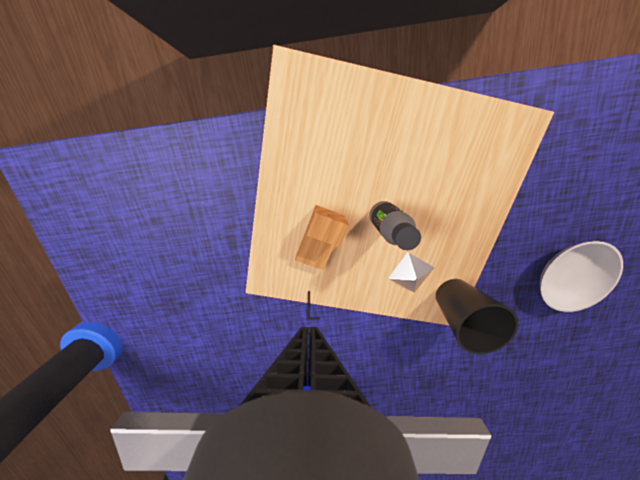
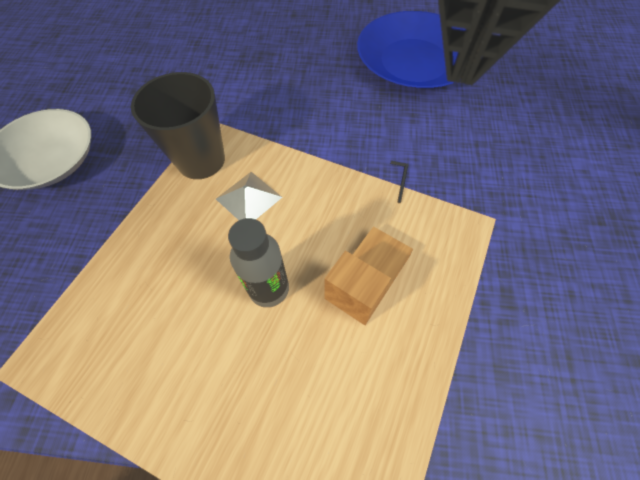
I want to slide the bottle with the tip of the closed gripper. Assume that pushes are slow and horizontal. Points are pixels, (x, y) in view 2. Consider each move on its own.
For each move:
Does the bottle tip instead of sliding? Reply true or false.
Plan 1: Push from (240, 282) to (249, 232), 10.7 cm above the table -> true
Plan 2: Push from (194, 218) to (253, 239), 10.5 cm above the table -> true
